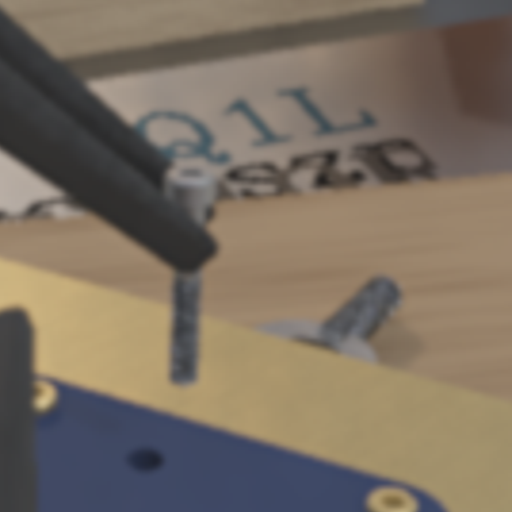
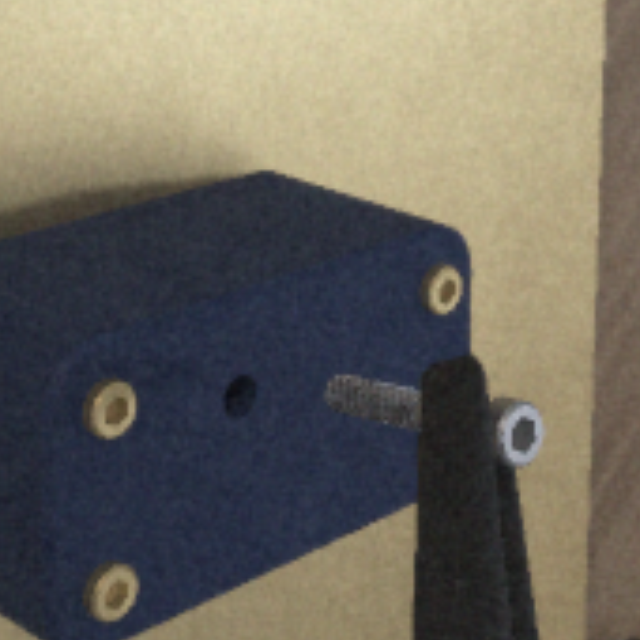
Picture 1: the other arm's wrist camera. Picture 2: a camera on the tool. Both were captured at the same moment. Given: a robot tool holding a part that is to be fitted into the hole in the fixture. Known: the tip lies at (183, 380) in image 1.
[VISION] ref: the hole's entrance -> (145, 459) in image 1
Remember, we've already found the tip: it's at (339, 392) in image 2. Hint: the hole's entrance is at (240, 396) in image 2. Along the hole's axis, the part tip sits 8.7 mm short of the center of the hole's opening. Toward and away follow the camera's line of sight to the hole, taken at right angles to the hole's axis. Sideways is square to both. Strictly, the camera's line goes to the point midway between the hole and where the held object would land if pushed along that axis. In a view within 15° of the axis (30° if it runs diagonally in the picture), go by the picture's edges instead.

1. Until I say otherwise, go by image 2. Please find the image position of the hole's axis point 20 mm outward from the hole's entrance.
(420, 476)
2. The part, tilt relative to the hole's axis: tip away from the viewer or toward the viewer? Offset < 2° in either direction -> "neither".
away
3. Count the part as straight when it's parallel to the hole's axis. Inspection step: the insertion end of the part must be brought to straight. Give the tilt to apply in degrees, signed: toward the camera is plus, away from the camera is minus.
9°
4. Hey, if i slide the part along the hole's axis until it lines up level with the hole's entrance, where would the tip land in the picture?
(264, 361)
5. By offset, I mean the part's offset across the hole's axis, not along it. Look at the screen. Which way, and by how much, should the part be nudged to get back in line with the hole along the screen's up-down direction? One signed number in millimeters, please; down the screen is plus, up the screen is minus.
+3 mm
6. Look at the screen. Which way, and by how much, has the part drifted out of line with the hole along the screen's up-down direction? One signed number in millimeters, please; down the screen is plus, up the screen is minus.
-3 mm
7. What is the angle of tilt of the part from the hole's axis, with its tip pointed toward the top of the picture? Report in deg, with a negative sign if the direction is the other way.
-6
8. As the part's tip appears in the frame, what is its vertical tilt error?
Tip tilted down
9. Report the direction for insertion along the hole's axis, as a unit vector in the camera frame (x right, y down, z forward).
[-0.71, -0.11, 0.69]
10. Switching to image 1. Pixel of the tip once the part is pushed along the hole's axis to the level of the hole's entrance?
(180, 455)
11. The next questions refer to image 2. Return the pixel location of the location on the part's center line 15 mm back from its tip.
(470, 422)
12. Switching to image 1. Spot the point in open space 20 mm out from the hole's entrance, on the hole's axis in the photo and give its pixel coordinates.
(150, 282)
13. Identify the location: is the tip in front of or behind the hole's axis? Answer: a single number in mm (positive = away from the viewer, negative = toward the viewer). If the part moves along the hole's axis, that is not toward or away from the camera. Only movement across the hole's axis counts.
1
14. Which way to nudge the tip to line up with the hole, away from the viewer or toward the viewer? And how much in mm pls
1 mm toward
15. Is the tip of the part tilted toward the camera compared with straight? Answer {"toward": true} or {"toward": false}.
{"toward": true}
